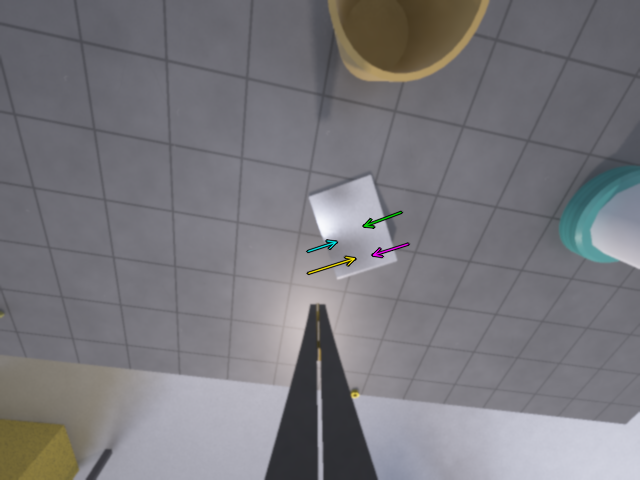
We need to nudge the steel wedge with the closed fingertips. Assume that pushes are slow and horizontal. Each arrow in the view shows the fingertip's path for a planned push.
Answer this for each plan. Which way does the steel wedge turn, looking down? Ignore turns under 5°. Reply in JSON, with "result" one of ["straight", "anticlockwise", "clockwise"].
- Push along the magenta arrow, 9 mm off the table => {"result": "clockwise"}
